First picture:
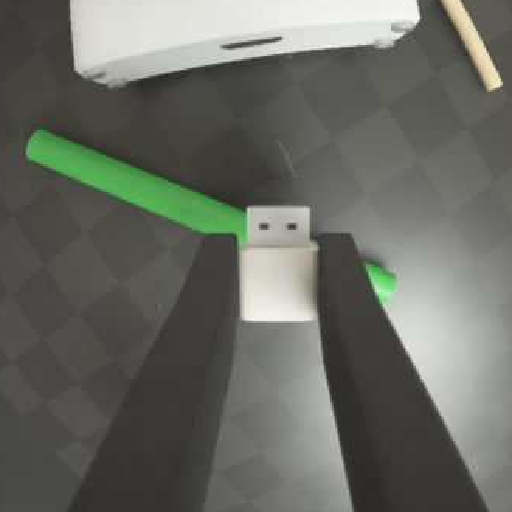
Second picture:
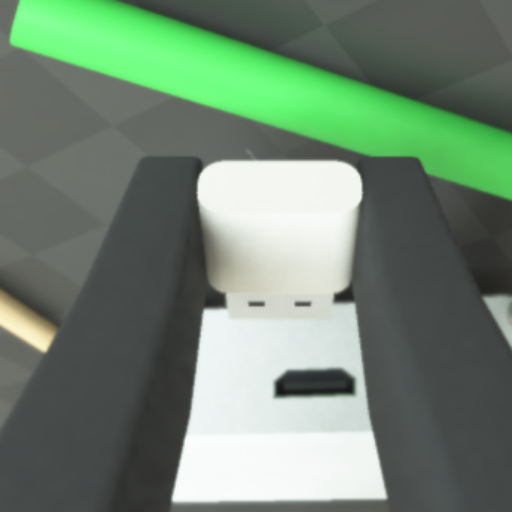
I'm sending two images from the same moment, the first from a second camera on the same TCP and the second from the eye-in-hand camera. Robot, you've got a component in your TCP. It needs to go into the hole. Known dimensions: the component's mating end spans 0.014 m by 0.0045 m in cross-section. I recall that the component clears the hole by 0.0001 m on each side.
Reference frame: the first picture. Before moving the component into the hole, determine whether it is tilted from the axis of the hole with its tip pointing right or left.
right

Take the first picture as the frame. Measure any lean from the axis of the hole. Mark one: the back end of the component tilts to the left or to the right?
left

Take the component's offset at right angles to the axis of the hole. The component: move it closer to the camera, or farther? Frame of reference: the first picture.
Farther

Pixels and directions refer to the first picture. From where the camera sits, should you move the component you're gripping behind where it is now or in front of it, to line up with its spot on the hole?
Behind

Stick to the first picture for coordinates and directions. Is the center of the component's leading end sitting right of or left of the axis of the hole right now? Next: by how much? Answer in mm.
0 mm
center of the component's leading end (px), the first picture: x=278, y=206
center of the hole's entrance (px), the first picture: x=252, y=43
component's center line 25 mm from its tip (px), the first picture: x=278, y=309
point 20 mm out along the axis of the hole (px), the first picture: x=264, y=122
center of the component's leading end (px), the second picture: x=279, y=305
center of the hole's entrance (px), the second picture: x=314, y=382
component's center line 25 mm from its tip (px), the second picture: x=279, y=193
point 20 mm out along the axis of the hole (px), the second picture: x=300, y=329
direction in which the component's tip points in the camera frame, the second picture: [0.00, 0.66, 0.75]
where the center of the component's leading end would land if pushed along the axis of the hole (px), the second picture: x=313, y=419
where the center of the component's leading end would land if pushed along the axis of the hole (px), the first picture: x=252, y=35

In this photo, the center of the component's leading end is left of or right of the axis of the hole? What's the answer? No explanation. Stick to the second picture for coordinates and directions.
left

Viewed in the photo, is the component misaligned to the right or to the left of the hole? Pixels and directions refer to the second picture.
Left
